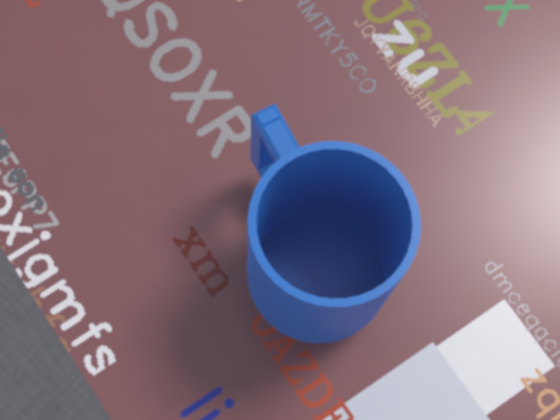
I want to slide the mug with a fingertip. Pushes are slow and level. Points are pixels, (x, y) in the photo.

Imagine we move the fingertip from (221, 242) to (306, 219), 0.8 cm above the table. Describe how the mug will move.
It slides, and turns clockwise by about 25° (seen from above).

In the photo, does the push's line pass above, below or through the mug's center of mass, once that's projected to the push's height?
Above it

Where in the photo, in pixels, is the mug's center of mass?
(317, 241)

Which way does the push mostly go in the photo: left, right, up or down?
right
